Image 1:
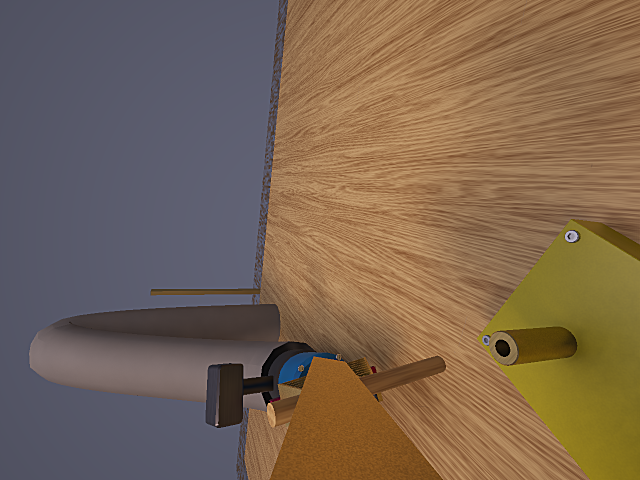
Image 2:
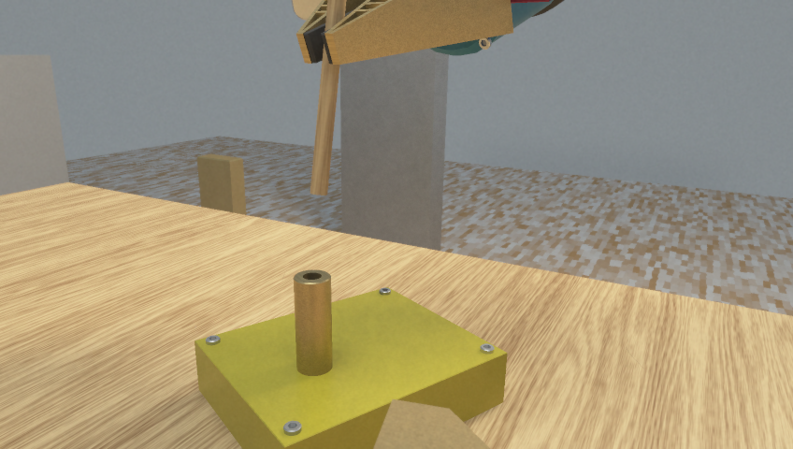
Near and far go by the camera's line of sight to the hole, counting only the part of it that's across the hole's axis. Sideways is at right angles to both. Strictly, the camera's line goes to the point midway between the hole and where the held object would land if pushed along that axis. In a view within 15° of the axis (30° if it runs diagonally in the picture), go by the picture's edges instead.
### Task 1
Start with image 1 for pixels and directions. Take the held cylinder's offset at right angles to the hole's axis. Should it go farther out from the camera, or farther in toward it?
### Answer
Farther in toward the camera, 2.9 mm.
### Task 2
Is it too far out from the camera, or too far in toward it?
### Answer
Too far out from the camera, 2.9 mm.
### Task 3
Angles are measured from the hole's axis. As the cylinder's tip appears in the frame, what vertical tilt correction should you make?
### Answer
Tip tilted down
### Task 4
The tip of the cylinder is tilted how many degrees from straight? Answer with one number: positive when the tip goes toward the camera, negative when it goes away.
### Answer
-6.6°
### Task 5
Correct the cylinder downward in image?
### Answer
No
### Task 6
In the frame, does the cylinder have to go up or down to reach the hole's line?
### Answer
It has to go up in the frame.
